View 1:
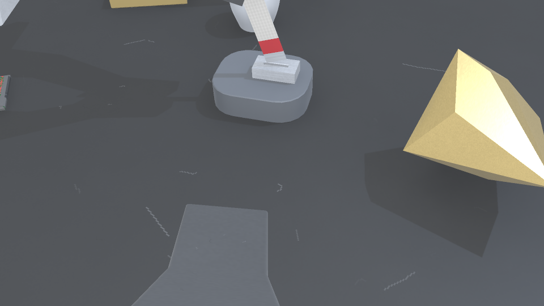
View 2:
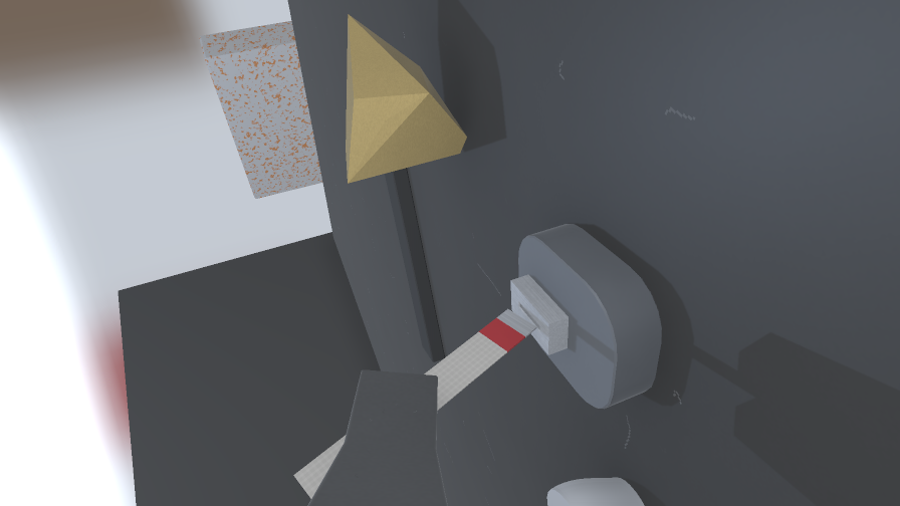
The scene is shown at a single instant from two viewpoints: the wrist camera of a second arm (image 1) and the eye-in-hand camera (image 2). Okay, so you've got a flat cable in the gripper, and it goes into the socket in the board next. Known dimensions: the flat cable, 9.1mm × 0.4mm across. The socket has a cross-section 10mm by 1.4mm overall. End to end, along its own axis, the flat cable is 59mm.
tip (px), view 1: [276, 60]
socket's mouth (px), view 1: [276, 64]
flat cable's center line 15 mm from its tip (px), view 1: [264, 28]
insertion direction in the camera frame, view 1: [0.03, 0.71, 0.70]
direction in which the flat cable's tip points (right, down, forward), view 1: [0.34, 0.76, 0.55]
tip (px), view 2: [522, 318]
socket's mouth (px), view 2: [528, 316]
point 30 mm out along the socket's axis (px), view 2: [409, 358]
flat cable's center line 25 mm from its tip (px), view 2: [444, 380]
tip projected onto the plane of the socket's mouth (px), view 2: [528, 316]
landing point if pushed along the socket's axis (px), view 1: [276, 64]
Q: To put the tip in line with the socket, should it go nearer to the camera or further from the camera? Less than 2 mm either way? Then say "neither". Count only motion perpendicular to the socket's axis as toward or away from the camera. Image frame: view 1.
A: neither
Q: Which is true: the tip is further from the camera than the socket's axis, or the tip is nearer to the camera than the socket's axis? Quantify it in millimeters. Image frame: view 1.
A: 0 mm
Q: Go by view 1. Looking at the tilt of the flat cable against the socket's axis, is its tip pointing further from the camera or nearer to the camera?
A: nearer
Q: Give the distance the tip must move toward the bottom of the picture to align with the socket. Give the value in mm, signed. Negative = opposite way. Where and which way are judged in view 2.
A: 0
